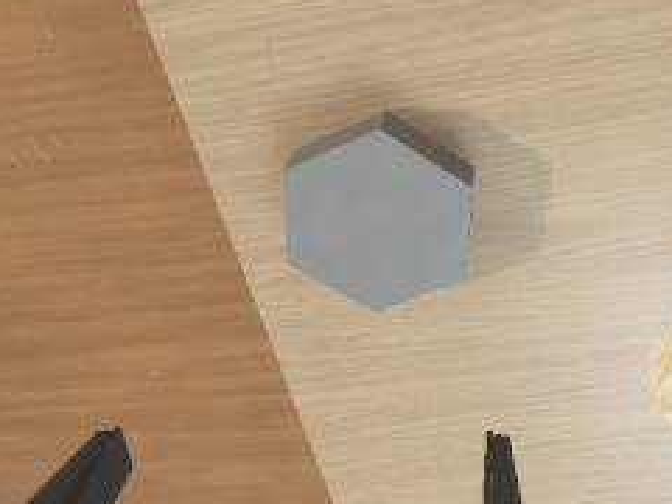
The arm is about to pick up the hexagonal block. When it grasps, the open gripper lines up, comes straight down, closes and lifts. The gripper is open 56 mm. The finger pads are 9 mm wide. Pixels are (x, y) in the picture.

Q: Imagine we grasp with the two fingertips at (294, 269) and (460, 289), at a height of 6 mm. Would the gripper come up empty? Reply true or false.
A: true
